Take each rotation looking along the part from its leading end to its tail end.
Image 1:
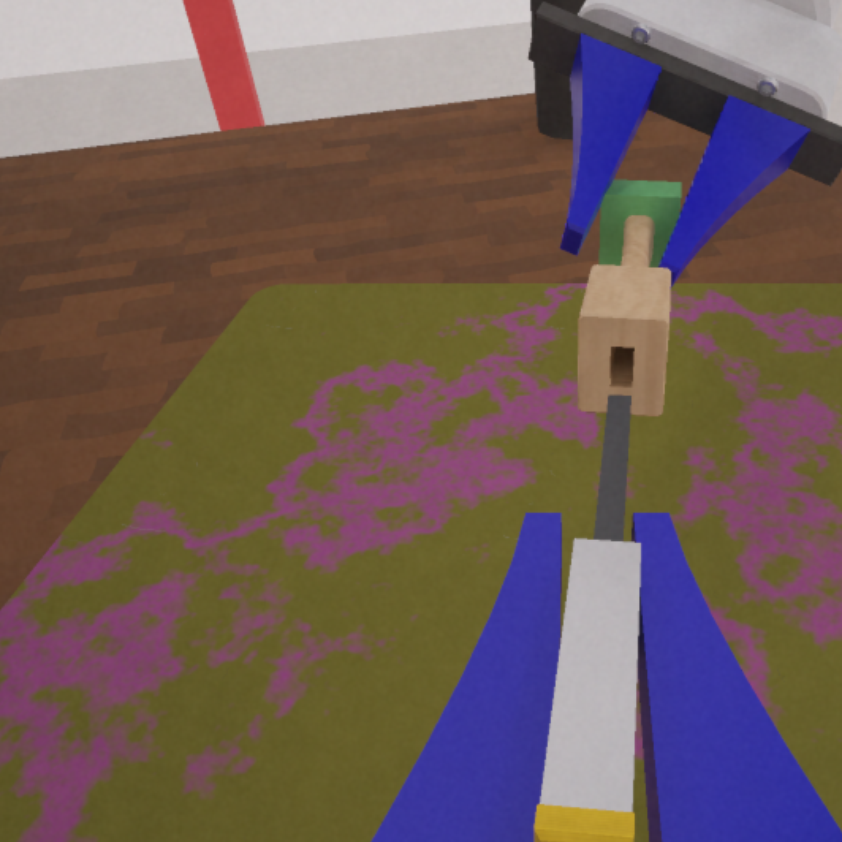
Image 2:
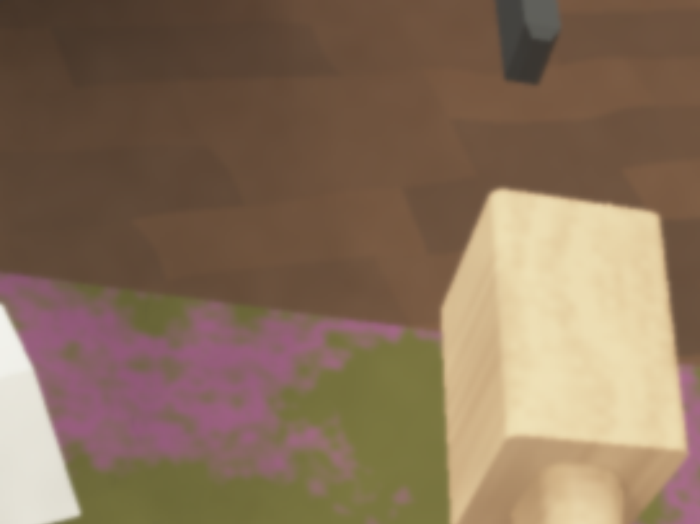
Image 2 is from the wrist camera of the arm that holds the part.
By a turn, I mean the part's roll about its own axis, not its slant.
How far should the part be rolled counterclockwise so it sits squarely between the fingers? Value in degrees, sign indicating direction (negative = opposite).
-19.0
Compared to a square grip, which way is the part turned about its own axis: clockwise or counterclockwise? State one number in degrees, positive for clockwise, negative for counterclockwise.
-19.0
